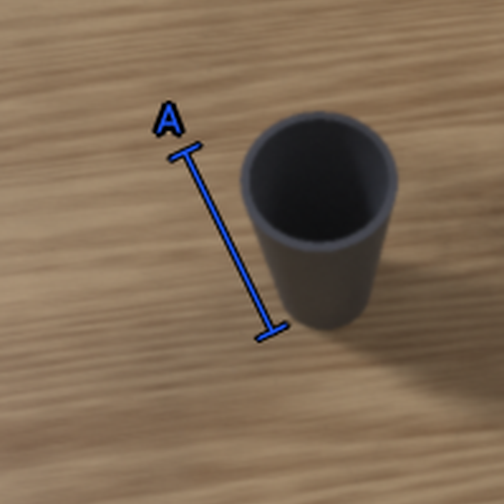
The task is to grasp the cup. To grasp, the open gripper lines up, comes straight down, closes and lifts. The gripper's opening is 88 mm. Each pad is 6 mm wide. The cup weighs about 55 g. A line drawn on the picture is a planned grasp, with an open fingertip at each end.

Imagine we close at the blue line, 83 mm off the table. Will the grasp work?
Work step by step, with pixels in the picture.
Open fingertips: [184, 152] and [272, 332]
Way in: clear.
Between the pads: nothing. They close 7 mm to the side of it.
Answer: No.
